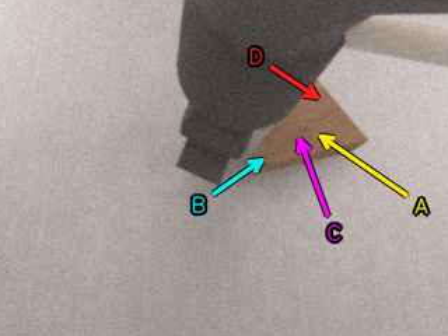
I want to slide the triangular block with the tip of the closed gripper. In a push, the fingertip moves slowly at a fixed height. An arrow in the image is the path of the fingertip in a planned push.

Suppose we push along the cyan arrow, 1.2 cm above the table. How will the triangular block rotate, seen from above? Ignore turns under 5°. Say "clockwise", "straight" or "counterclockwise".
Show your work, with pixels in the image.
The push goes from (214, 193) to (261, 160).
In the image, it goes mostly right.
The center of mass is at (302, 131).
The push's line passes through the center of mass.
Pushing right, through the center of mass, slides it with almost no turn.
Answer: straight
